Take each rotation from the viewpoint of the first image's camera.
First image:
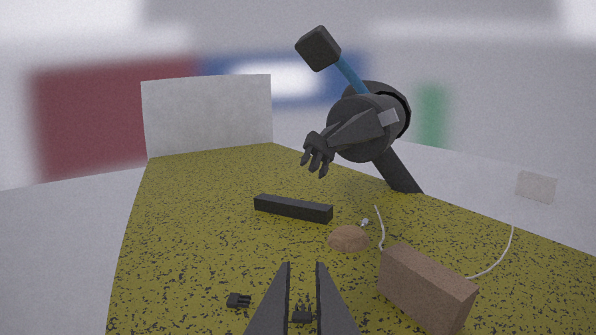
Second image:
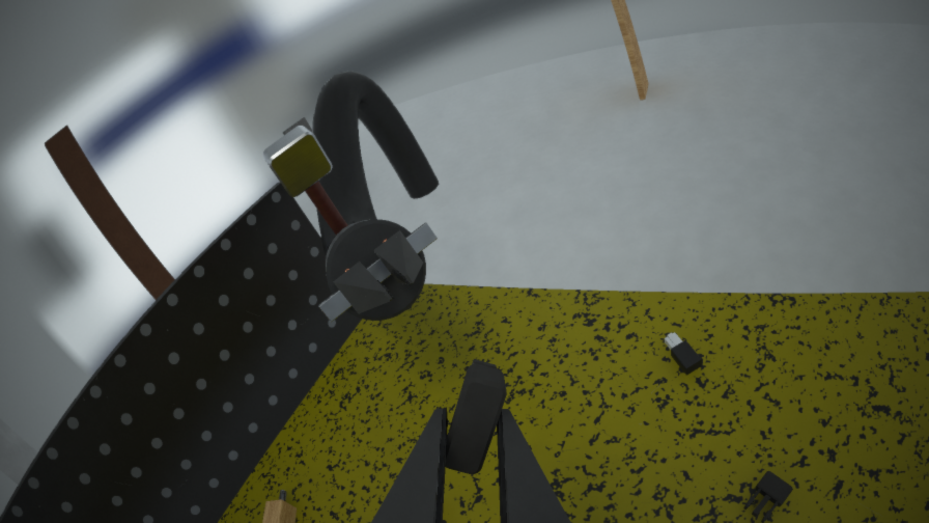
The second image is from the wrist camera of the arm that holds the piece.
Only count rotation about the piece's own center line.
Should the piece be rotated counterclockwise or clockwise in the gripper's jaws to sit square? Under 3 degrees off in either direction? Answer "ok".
clockwise
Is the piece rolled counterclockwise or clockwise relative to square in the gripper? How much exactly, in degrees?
counterclockwise, 16 degrees
